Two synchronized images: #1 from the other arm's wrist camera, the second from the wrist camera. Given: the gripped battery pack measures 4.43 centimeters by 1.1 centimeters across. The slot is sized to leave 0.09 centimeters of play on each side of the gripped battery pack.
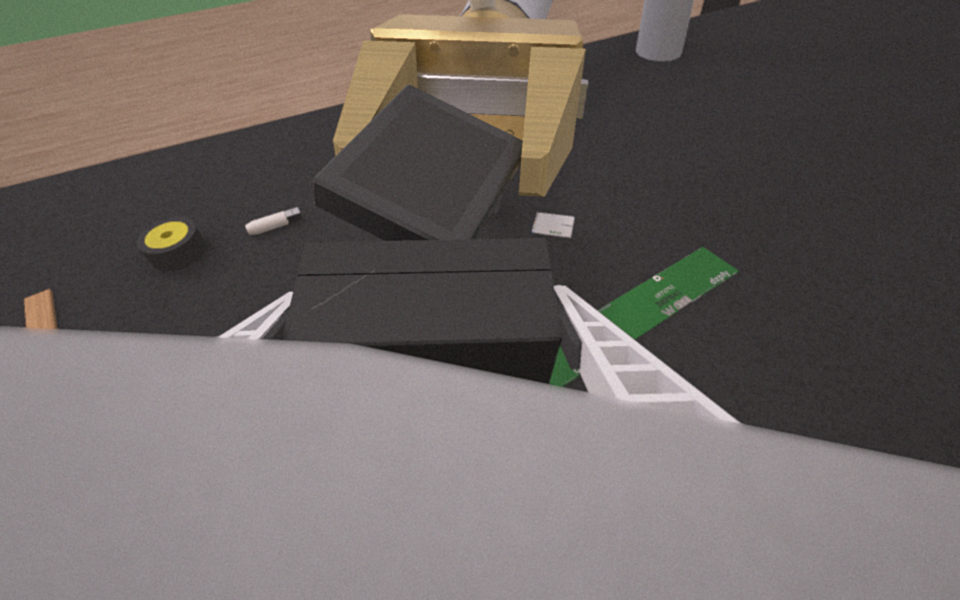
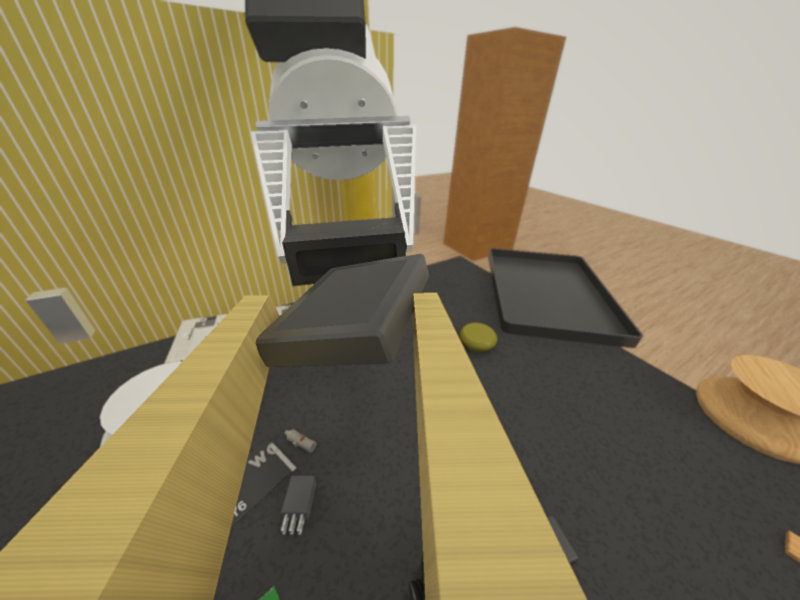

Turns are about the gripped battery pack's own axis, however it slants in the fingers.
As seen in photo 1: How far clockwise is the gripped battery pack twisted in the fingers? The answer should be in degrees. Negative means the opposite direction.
16
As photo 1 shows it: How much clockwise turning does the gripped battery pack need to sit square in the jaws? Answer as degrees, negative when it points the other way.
-16
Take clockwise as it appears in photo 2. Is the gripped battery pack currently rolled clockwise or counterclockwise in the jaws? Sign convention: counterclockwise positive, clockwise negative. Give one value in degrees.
16
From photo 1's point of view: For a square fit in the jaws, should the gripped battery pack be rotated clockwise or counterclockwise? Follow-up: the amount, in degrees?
16 deg counterclockwise
